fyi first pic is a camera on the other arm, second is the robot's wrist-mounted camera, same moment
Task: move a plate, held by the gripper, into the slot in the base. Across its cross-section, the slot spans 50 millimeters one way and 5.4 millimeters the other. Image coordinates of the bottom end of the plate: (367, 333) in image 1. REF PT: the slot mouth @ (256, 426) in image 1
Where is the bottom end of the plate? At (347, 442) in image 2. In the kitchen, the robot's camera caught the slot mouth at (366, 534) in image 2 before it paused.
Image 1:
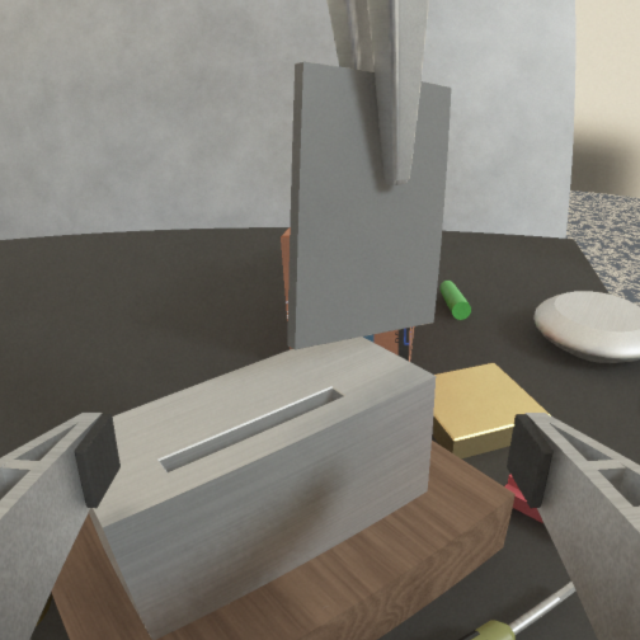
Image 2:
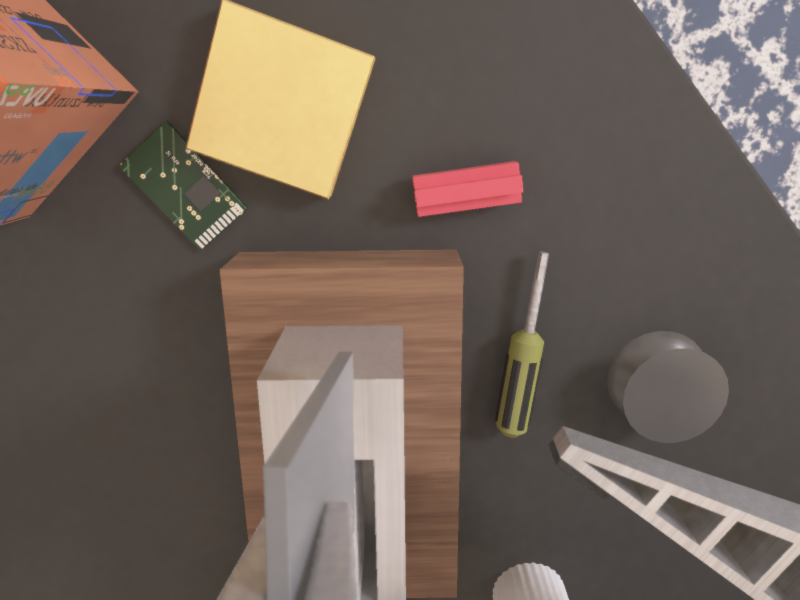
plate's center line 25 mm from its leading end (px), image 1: (372, 241)
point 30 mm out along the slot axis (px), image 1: (241, 313)
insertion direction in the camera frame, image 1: [0.06, 0.87, 0.49]
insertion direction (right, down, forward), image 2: [0.00, -0.30, 0.95]
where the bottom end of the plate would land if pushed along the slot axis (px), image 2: (350, 420)
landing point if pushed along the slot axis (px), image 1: (367, 370)

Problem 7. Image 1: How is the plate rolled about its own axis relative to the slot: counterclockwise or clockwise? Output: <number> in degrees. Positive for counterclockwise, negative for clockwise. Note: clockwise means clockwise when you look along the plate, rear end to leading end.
-1

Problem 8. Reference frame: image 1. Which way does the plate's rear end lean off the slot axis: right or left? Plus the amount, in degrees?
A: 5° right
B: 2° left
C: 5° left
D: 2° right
A

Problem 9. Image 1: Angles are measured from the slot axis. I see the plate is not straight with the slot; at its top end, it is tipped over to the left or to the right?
It is tipped to the right.

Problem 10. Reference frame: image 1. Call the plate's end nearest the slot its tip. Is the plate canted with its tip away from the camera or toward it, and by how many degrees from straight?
Tip toward the camera, 7°

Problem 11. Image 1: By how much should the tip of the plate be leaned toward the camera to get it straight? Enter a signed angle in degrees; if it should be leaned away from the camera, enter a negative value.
-7°

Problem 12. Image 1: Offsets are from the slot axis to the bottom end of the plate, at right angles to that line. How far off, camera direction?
23 mm too far from the camera.
